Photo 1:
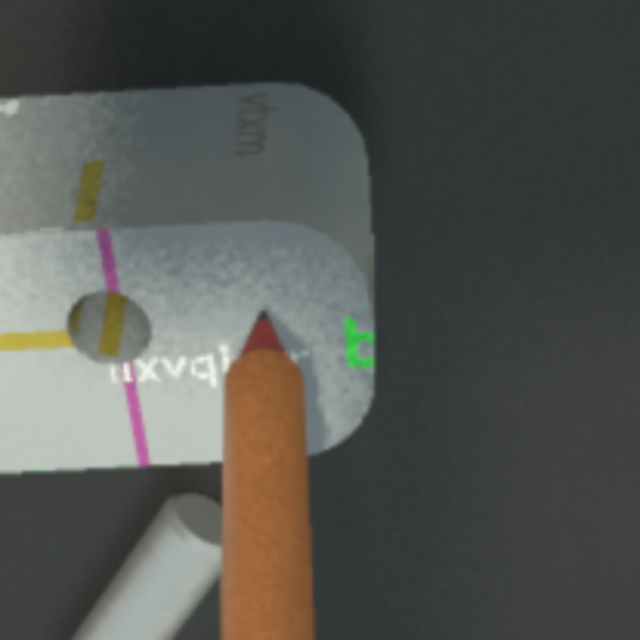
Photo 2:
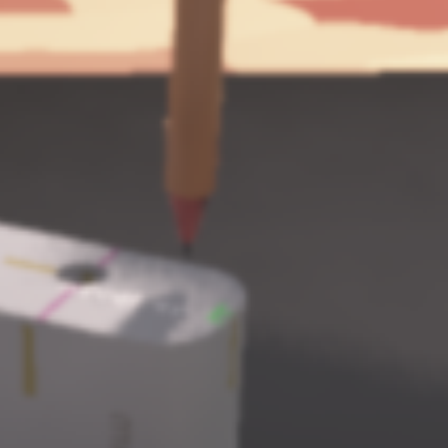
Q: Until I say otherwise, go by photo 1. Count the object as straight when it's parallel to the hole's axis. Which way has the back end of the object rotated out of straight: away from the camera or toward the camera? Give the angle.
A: Away from the camera, 2°

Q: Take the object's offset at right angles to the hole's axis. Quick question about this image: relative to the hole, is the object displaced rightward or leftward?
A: It's displaced rightward.

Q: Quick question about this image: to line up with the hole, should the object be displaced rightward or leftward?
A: It should be displaced leftward.

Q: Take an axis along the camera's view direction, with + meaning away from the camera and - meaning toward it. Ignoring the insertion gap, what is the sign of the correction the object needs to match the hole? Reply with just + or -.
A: +

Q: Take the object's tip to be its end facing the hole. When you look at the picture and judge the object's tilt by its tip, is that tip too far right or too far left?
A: The tip is too far left.

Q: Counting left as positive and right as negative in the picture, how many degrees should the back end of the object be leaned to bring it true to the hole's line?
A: 2°

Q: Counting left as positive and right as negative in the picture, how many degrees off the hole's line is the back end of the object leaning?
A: -2°
